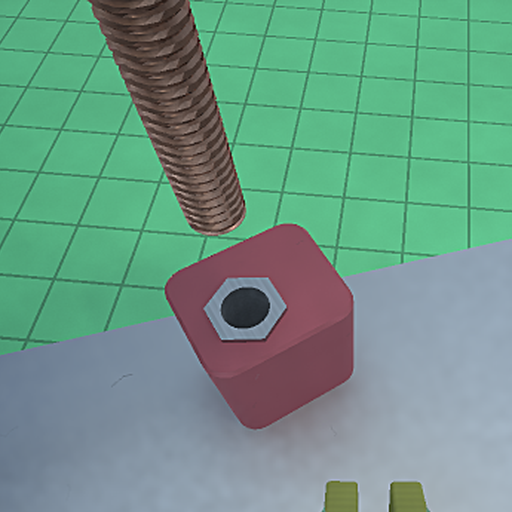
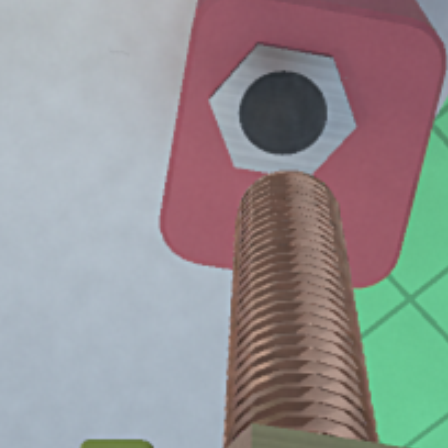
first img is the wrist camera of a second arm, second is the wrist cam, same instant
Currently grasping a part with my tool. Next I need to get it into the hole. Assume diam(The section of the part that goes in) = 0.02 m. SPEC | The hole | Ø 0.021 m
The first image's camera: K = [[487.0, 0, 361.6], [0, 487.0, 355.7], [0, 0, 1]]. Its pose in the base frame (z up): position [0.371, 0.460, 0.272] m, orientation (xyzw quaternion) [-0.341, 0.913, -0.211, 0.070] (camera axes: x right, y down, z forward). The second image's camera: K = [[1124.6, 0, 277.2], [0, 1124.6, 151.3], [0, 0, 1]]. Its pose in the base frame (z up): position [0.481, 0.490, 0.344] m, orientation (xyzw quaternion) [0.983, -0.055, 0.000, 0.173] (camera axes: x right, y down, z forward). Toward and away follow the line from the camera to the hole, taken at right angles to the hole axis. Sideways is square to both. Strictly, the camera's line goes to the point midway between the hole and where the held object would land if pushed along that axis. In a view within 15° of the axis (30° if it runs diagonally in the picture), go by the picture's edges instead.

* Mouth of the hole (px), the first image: [245, 307]
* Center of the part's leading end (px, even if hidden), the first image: [216, 213]
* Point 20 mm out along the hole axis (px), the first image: [235, 280]
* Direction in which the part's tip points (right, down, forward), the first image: [-0.02, 0.43, 0.90]
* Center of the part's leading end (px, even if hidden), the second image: [288, 216]
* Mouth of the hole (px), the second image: [283, 113]
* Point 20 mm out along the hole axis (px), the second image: [285, 141]
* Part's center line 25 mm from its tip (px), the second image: [291, 274]
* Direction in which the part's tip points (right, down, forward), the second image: [-0.01, -0.34, 0.94]
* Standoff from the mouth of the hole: 56.4 mm
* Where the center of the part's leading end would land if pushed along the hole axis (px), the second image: [281, 122]
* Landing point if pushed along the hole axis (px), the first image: [250, 305]

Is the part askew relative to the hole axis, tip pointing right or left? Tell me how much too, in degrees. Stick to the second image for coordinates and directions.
0°

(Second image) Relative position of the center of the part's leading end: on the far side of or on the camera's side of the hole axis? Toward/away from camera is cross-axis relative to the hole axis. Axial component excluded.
Far side

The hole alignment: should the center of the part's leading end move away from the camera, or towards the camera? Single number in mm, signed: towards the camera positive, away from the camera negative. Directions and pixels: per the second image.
2.1

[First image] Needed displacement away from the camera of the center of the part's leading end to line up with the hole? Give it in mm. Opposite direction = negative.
-0.3
